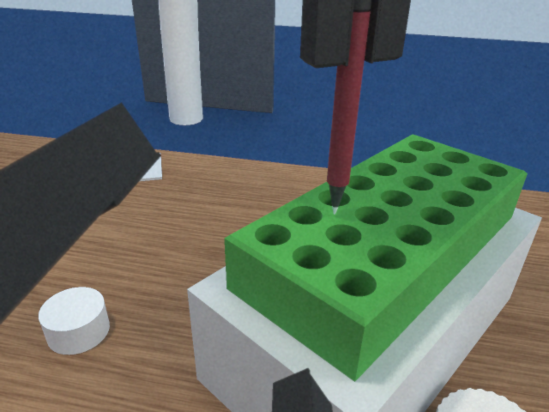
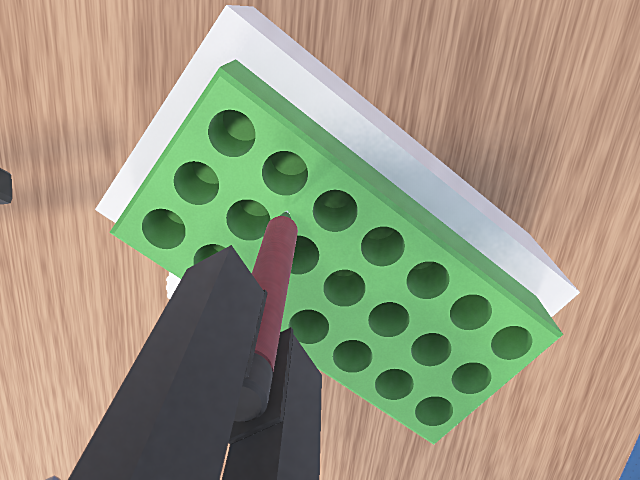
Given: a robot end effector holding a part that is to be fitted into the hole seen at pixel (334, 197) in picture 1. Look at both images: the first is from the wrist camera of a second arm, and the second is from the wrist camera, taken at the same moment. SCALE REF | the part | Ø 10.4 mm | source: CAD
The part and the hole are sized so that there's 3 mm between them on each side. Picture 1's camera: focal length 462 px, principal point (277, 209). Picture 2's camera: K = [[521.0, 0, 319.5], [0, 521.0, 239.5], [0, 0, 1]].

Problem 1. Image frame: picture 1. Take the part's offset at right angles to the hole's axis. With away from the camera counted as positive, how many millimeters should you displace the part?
17 mm

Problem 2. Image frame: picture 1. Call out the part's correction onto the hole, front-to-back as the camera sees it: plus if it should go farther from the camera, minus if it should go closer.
+17 mm
